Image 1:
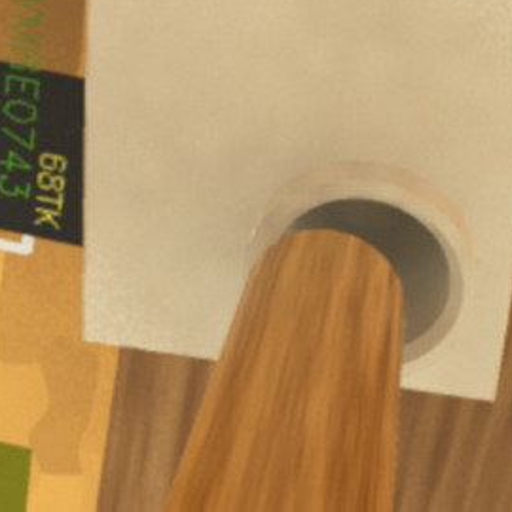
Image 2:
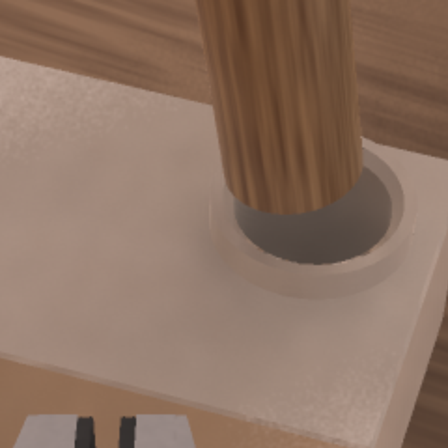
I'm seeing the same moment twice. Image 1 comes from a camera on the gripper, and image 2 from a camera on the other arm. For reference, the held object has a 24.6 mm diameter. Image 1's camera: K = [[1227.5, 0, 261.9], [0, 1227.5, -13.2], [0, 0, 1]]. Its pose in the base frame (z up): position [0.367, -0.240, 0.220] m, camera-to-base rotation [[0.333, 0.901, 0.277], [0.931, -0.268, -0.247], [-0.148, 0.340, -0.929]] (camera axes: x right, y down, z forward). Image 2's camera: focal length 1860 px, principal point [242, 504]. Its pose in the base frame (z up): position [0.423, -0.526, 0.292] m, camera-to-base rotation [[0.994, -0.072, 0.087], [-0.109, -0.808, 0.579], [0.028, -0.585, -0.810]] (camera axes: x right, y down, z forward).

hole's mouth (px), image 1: [359, 284]
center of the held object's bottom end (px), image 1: [323, 305]
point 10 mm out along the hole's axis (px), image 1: [354, 321]
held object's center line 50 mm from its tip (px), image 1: [281, 506]
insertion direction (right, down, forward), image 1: [0.15, -0.34, 0.93]
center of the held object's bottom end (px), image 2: [293, 165]
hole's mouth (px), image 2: [313, 198]
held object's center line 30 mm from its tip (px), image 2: [275, 26]
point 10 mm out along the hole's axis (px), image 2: [316, 157]
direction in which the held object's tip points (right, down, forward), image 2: [0.12, 0.61, 0.78]
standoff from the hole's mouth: 11.5 mm
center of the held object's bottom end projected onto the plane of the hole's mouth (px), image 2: [290, 212]
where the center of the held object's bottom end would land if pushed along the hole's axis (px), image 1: [331, 263]

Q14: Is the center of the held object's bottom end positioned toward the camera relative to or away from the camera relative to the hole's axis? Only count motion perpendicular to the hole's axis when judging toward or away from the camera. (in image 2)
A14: toward

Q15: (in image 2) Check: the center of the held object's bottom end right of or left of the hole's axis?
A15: left

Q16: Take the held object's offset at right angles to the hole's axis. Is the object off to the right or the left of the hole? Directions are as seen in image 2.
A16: It's off to the left.

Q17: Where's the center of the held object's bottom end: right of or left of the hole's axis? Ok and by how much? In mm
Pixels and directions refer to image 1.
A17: left, 4.9 mm
